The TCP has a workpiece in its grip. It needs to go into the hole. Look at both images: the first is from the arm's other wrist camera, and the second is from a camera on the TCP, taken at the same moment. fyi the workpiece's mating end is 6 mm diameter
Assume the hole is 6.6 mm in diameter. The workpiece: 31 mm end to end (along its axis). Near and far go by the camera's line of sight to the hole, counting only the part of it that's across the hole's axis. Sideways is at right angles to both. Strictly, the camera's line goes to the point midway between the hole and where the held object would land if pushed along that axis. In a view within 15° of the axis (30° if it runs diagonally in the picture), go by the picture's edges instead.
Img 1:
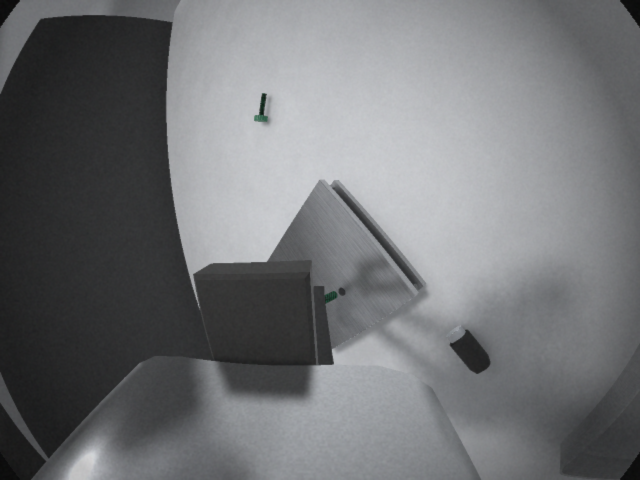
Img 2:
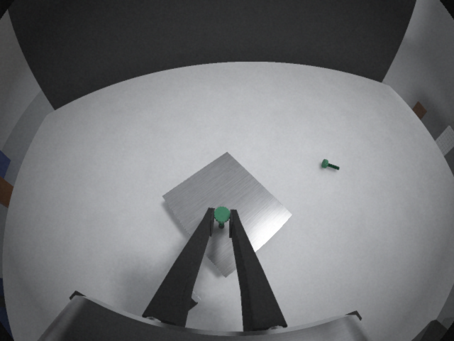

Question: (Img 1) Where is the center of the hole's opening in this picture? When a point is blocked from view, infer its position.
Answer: x=341, y=291
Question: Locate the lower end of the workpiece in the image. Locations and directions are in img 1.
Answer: x=334, y=294
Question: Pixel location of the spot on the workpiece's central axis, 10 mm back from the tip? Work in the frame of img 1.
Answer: x=325, y=299
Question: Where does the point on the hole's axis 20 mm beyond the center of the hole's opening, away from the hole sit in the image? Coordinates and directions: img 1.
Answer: x=324, y=301
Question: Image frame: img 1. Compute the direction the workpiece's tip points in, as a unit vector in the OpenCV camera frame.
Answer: [0.67, -0.15, 0.72]
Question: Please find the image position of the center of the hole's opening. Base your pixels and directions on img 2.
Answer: x=221, y=225
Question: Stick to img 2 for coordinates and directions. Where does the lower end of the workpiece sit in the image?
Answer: x=221, y=223
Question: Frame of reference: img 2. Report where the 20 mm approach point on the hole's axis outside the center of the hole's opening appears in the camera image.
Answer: x=221, y=221
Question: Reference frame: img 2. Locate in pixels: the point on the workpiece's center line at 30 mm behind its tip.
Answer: x=222, y=214
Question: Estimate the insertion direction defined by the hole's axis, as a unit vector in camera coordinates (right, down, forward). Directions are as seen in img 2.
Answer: [-0.02, 0.52, 0.85]
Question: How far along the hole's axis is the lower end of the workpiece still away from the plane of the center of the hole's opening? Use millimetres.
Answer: 6.9 mm
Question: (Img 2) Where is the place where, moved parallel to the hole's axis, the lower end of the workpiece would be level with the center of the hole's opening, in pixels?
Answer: x=221, y=224
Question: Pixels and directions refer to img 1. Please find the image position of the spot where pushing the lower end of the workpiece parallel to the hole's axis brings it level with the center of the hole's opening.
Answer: x=340, y=291
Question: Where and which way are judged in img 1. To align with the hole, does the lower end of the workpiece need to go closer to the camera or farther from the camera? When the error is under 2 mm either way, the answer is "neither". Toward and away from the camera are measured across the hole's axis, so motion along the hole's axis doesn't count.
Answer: neither
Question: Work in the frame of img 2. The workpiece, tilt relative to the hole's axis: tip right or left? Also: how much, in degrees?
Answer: left, 1°
